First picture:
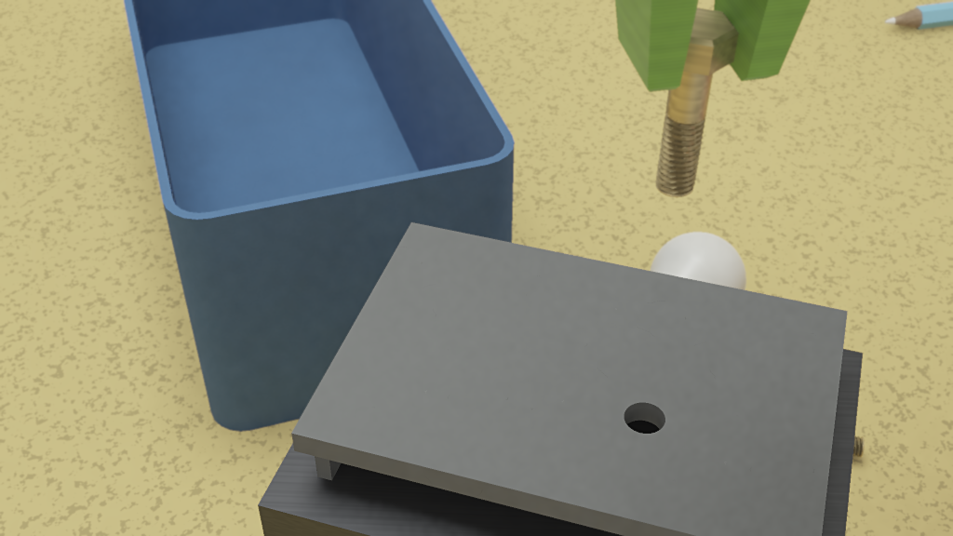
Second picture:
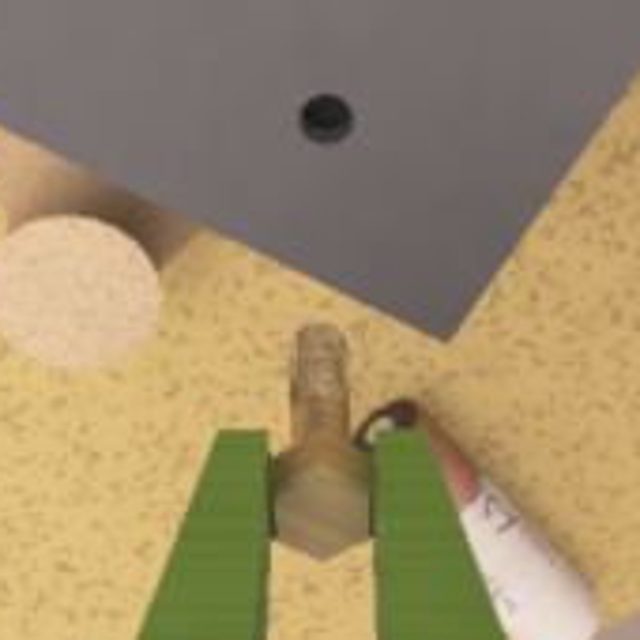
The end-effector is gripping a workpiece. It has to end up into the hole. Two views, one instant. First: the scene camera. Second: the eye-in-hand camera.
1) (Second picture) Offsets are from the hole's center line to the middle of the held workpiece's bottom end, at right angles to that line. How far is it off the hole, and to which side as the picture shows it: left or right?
0.9 mm to the left
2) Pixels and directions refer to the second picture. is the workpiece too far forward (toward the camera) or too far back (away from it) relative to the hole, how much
too far back, 1.0 mm
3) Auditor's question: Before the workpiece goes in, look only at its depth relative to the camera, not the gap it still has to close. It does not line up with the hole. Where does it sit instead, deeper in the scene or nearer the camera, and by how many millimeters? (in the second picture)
Deeper in the scene, 1.0 mm
